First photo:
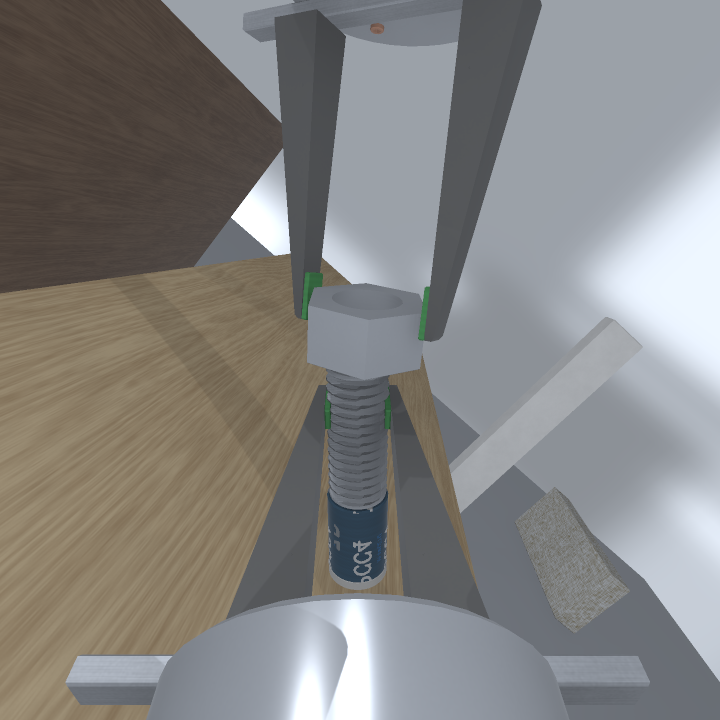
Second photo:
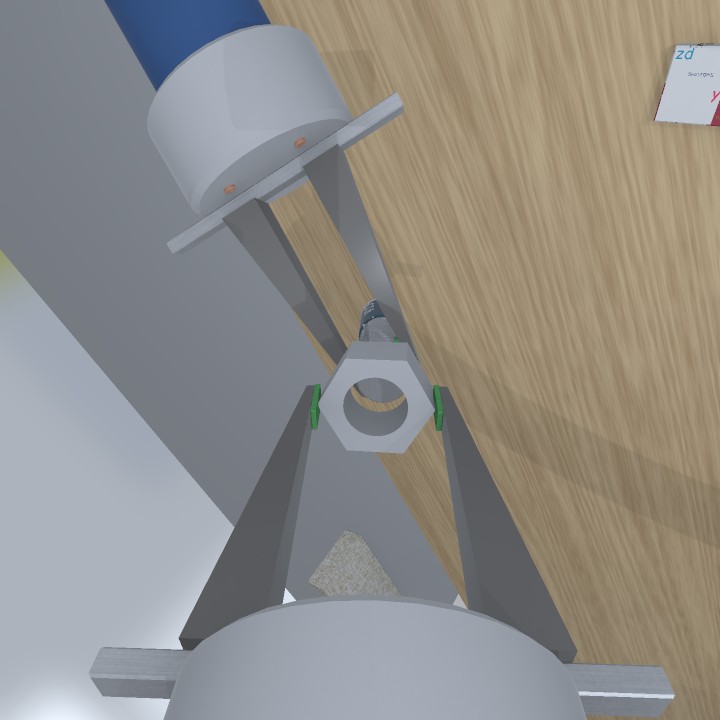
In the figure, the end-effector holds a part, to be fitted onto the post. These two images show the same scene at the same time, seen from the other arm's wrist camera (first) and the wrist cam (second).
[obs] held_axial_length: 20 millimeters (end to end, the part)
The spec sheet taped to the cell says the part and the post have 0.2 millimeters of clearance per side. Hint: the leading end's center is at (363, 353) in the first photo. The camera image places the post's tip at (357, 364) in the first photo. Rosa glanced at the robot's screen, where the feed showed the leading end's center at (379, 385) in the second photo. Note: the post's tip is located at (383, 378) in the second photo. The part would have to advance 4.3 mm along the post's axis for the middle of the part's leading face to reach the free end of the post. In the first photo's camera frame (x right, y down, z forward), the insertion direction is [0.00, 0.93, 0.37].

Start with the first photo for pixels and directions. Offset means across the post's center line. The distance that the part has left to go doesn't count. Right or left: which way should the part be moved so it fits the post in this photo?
left

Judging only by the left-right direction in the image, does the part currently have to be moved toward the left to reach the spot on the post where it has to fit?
Yes

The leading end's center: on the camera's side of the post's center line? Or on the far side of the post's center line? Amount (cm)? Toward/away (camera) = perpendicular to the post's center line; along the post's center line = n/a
0.02 cm to the far side

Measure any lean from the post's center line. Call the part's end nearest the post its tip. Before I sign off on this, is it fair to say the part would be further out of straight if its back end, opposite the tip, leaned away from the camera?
No

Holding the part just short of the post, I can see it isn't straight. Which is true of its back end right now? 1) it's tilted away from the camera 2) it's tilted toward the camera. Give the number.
2

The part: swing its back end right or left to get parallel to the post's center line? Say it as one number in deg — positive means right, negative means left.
-4

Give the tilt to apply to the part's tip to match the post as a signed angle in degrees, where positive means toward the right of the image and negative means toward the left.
+4°
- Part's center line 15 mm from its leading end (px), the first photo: (366, 314)
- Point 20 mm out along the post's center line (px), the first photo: (357, 311)
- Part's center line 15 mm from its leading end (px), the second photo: (376, 401)
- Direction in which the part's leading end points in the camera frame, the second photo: [0.11, -0.36, 0.93]
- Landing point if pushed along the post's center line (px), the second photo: (379, 381)
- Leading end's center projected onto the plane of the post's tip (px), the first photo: (363, 364)
